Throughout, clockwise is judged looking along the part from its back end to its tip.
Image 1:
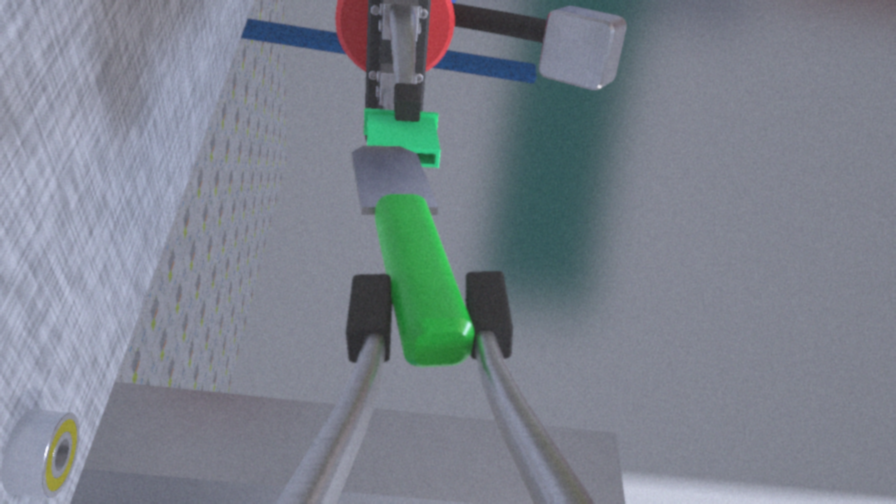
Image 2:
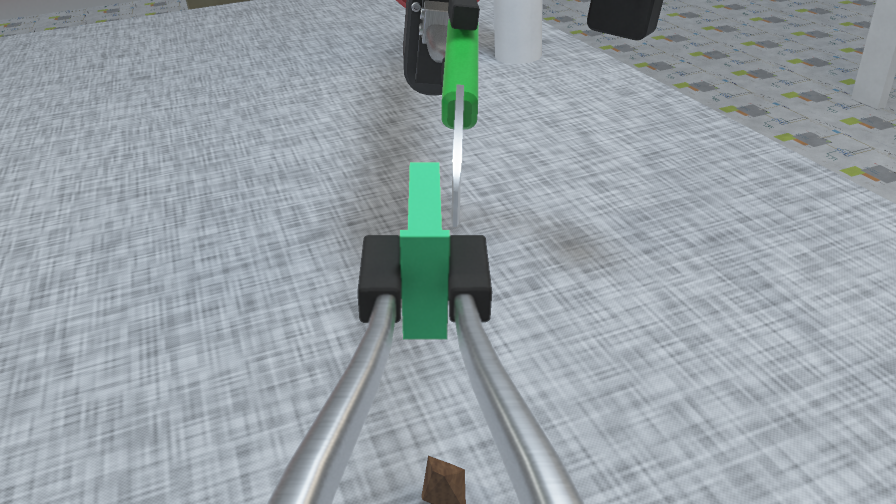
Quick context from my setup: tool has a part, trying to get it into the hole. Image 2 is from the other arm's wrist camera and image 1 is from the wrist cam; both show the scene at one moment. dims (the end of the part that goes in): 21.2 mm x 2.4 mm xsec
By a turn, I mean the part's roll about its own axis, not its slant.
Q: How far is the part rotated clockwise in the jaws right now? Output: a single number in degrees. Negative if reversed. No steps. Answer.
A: 5.4
